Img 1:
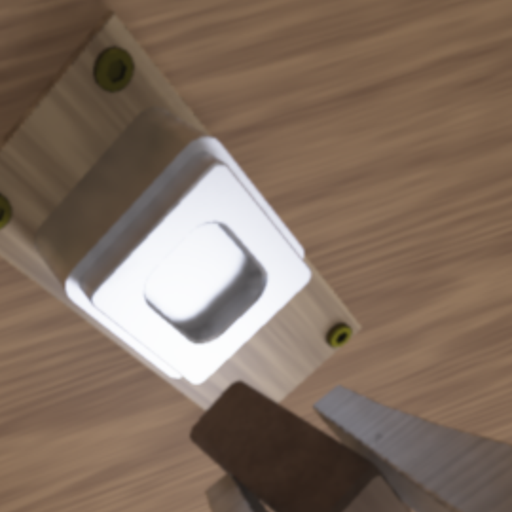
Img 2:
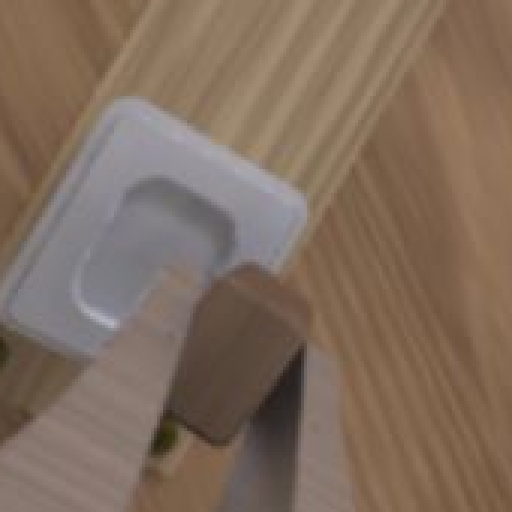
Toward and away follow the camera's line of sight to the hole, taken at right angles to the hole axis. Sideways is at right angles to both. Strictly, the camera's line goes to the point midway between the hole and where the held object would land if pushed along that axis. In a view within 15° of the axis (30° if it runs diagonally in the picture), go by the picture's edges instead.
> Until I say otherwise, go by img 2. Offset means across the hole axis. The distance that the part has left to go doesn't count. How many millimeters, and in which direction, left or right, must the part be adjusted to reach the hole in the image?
10.2 mm, left
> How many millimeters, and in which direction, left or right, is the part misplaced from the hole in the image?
10.2 mm, right
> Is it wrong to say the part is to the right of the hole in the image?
No
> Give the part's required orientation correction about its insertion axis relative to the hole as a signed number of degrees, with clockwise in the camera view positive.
-5°
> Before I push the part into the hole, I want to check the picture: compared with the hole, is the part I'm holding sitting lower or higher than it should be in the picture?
lower
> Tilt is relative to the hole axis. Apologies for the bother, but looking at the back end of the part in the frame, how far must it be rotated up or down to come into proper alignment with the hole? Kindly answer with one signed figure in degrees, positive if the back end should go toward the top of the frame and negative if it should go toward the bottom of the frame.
-5°
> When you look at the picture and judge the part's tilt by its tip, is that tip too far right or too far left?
The tip is too far right.
